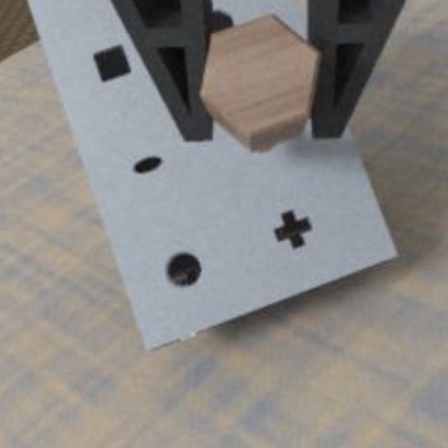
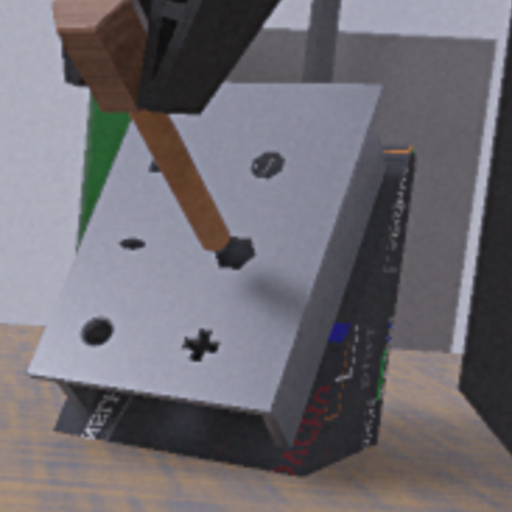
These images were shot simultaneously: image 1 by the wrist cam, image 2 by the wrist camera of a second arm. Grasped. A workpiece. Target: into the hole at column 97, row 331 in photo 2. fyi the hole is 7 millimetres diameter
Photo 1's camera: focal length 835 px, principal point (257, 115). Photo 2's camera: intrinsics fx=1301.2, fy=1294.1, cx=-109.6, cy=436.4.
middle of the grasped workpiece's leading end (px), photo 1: (262, 136)
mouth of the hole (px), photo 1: (184, 269)
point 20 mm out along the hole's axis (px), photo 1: (178, 273)
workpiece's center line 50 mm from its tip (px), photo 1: (261, 99)
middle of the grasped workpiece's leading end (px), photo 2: (215, 238)
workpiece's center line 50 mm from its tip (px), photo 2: (131, 79)
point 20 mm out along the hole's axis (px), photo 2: (65, 282)
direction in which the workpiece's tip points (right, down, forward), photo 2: [0.49, 0.46, 0.75]
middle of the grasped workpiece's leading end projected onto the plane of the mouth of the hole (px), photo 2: (228, 268)
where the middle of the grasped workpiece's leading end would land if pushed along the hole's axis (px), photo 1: (260, 143)
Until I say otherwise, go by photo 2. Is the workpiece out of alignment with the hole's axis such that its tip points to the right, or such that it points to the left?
right
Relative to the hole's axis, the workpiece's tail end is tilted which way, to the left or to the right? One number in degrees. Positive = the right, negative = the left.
-2
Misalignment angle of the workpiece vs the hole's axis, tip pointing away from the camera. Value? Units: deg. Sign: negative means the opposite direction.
-1
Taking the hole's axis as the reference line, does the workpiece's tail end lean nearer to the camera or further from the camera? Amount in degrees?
further, 1°
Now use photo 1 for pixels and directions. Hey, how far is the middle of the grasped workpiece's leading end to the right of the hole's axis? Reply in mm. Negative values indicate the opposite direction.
15.8
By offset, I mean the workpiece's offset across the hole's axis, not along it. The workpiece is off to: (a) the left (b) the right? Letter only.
b
